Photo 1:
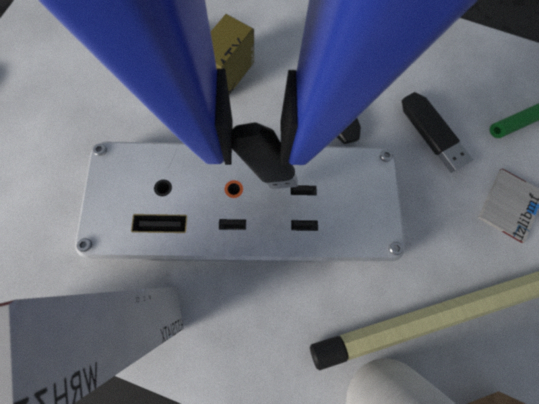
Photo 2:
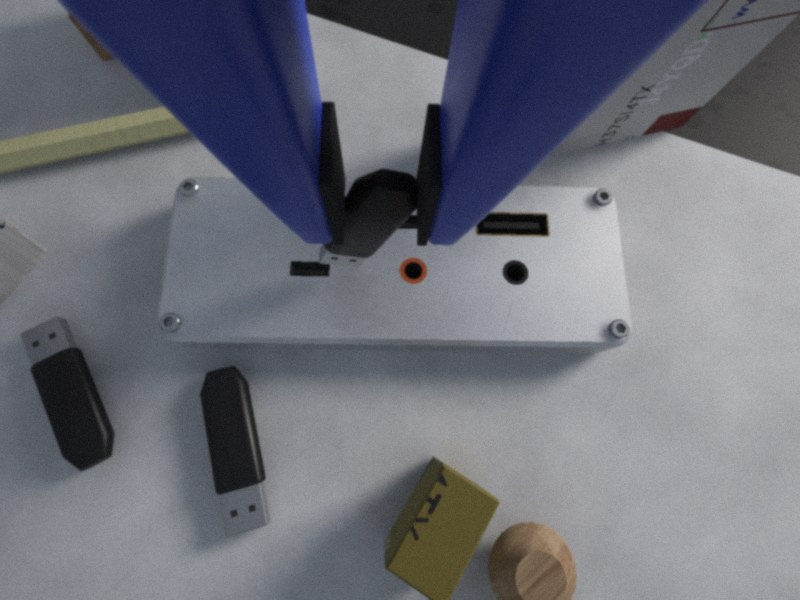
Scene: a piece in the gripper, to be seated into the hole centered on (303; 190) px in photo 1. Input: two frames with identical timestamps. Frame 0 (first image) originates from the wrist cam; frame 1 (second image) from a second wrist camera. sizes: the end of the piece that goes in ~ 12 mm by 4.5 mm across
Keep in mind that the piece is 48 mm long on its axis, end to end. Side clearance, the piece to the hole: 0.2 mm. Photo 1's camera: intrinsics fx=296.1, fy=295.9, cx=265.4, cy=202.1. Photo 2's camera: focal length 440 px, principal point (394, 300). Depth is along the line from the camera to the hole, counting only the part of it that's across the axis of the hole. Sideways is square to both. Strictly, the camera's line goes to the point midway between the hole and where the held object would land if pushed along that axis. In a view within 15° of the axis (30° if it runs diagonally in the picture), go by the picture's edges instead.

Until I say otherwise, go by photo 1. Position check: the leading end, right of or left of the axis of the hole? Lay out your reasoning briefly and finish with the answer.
Leading end at (284, 183), hole at (303, 190)
Gap along the axis ≈ 9.9 mm
Pushed straight in, it lands at (282, 190)
Its miss has a component of 19.9 px left
Scale that way ≈ 2.13 px/mm
Offset = 19.9 / 2.13 = 9.3 mm
Answer: left

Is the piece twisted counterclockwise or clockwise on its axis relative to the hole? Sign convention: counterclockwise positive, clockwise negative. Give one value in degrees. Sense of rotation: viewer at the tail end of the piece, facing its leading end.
+1

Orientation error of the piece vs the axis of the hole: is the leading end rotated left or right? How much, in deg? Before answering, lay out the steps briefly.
Leading end at (284, 183)
30 mm back along its center line: (264, 155)
If it were straight, that would be at (292, 155)
The difference has a component of 26.0 px left
At about 2.92 px/mm, that's 26.0 / 2.92 = 8.9 mm
Its tail end leans asin(8.9 / 30) = 17° that way, so its leading end points right
Answer: 17° right

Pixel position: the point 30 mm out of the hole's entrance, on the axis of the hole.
(316, 166)

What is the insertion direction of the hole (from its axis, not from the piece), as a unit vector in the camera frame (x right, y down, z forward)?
[-0.03, 0.25, 0.97]

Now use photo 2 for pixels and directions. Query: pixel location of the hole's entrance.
(309, 268)

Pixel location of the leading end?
(339, 258)

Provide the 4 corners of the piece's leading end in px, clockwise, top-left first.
(319, 248), (359, 253), (358, 267), (318, 263)

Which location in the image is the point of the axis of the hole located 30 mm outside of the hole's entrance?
(291, 229)

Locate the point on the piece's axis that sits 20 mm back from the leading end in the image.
(357, 233)

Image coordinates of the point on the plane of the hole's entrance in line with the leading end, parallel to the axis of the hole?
(342, 269)
